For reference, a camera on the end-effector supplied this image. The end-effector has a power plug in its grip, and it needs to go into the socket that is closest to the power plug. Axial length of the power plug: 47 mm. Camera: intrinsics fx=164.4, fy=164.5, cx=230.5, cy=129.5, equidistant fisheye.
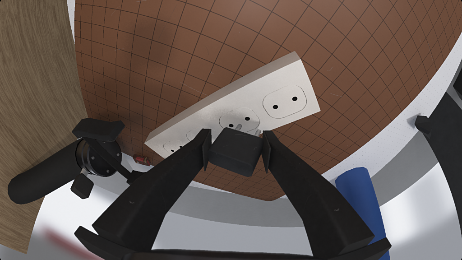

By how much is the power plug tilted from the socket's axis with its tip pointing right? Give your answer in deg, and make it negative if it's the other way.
18

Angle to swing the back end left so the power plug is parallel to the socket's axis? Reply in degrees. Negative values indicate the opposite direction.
-18

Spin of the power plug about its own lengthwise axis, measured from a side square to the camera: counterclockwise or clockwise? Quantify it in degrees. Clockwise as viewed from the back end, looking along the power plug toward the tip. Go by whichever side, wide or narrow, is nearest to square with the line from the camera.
18° counterclockwise

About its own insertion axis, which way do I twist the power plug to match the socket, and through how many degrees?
Counterclockwise, through 34 degrees.

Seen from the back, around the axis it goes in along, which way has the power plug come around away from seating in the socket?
Clockwise

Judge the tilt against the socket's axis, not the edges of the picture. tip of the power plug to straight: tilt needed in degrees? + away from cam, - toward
-5°

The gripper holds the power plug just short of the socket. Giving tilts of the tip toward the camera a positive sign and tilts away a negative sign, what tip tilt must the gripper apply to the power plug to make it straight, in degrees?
+5°

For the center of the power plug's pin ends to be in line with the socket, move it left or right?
Left

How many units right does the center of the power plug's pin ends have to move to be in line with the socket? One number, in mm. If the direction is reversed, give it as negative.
-10.4
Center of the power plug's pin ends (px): (249, 128)
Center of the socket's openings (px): (239, 122)
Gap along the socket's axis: 6.6 mm
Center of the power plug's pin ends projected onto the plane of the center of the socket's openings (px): (249, 123)
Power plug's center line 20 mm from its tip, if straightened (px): (248, 144)
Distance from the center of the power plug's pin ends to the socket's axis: 10.4 mm
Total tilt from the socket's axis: 19°
